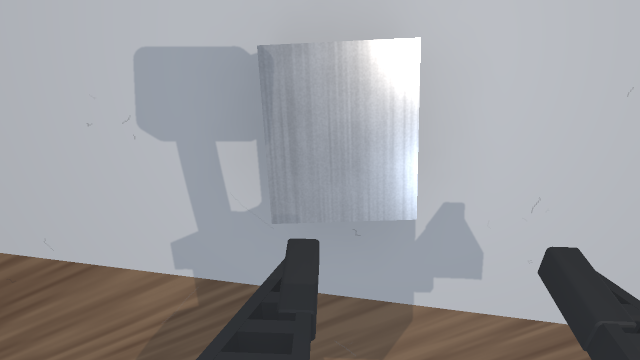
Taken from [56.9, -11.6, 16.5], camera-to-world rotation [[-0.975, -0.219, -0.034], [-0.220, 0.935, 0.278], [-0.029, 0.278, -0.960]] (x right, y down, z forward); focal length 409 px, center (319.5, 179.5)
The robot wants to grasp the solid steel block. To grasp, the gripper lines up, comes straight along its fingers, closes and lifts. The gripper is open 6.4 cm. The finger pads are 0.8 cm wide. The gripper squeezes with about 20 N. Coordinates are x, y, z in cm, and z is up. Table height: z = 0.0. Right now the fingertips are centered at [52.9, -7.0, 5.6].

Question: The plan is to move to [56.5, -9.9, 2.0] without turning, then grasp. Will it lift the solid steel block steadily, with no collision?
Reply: Yes

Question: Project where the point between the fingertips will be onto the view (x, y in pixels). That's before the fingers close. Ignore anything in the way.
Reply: [332, 114]

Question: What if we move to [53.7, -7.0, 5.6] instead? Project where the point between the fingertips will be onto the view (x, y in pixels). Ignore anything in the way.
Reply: [402, 250]

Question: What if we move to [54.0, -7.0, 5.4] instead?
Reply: [391, 244]

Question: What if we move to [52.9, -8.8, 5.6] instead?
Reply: [448, 199]

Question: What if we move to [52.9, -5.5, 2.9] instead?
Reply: [401, 257]

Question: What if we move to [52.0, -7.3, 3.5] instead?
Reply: [443, 225]
